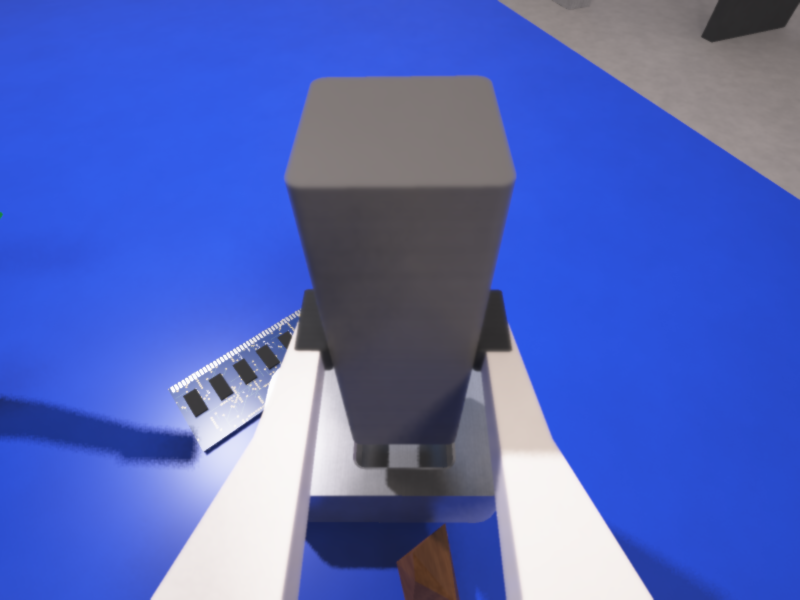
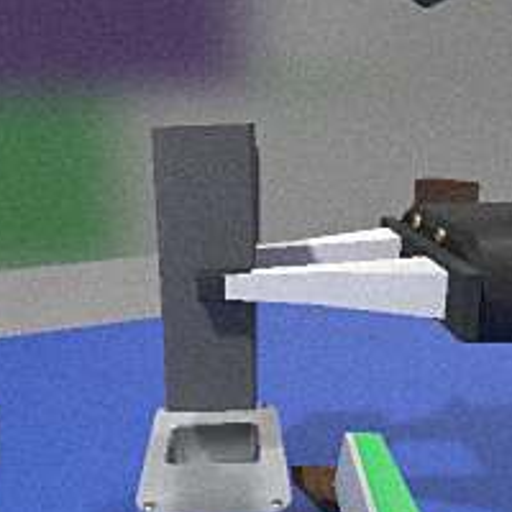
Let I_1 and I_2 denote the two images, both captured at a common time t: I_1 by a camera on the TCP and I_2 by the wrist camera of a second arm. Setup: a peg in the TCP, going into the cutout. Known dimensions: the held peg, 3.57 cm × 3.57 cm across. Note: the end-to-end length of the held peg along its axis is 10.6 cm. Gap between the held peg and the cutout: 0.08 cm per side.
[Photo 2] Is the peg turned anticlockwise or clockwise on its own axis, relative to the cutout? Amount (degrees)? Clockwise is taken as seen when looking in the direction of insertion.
0 deg

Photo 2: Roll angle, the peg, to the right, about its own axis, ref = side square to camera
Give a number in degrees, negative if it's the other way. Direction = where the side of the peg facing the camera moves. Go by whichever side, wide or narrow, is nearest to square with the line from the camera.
-2

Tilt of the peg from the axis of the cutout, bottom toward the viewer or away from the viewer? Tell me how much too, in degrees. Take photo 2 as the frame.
0 deg

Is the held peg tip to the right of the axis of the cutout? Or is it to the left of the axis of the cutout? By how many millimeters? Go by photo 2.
right, 0.4 mm

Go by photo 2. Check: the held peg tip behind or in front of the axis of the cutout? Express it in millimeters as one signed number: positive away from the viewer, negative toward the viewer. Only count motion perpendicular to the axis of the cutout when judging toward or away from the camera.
0.0
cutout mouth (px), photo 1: (404, 419)
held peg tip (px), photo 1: (404, 396)
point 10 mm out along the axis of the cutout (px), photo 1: (404, 409)
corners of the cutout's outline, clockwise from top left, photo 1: (361, 378), (447, 378), (453, 466), (354, 466)
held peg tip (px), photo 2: (212, 394)
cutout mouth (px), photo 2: (213, 442)
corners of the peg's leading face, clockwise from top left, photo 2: (172, 379), (254, 377), (258, 410), (166, 412)
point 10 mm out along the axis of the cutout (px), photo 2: (212, 420)
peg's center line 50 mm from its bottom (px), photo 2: (209, 275)
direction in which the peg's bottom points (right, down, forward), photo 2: [0.03, 0.94, 0.35]
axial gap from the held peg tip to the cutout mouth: 21.8 mm
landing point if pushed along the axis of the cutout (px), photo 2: (214, 442)
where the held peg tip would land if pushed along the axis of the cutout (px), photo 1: (404, 420)
